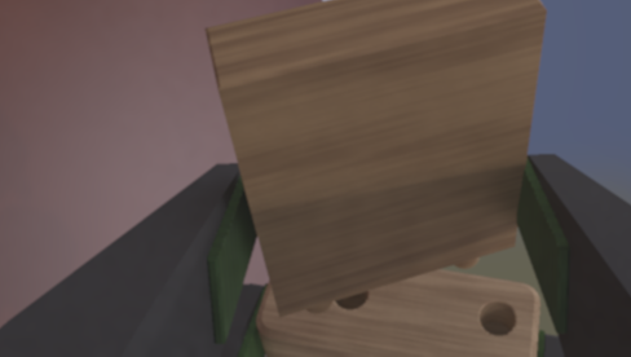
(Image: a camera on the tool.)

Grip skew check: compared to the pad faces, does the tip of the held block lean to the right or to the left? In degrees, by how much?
Right, 1 degree

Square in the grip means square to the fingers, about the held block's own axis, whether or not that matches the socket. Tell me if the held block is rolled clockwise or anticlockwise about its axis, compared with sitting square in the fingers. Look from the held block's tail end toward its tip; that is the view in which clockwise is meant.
Anticlockwise

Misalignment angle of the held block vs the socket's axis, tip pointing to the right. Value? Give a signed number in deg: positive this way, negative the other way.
0

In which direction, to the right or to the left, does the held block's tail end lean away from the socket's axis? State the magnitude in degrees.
0 degrees

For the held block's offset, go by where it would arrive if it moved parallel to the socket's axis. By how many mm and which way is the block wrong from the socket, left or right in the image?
6 mm left

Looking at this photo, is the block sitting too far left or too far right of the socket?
It's sitting too far left.

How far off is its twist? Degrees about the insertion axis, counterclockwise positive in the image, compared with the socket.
+29

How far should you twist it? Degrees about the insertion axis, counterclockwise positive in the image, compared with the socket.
-29

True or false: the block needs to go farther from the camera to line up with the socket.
False

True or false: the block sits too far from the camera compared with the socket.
True

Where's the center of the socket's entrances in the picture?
(422, 305)

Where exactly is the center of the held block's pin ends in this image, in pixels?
(392, 278)

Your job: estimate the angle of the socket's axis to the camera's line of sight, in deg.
28 degrees

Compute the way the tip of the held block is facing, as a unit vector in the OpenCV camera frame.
[0.04, 0.71, 0.70]

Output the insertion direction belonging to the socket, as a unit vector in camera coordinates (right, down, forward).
[0.04, 0.71, 0.70]

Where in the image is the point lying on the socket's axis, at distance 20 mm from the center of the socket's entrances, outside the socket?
(422, 250)

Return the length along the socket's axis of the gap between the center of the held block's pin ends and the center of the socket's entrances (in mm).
7 mm

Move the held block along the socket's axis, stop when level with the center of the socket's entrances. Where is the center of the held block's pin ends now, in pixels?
(393, 297)

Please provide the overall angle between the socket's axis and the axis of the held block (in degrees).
0 degrees
